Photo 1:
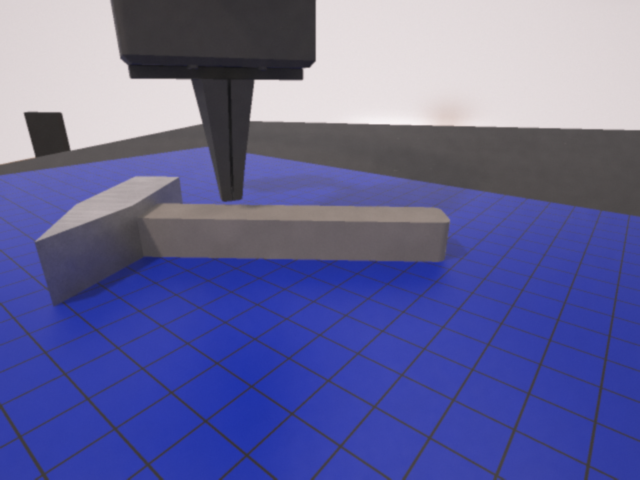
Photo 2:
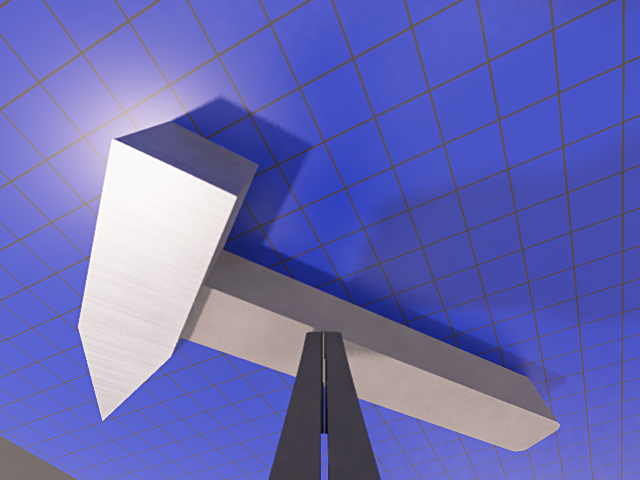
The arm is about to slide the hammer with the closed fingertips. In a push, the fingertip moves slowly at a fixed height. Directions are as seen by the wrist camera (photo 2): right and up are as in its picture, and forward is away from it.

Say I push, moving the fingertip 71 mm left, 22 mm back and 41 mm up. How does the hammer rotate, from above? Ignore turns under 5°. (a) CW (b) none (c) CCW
c

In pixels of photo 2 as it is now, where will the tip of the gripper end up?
(68, 211)

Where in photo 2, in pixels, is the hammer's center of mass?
(184, 283)

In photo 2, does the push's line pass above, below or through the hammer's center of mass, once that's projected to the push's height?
Above it

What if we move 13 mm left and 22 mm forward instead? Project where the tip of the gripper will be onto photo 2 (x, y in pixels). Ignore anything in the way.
(293, 318)
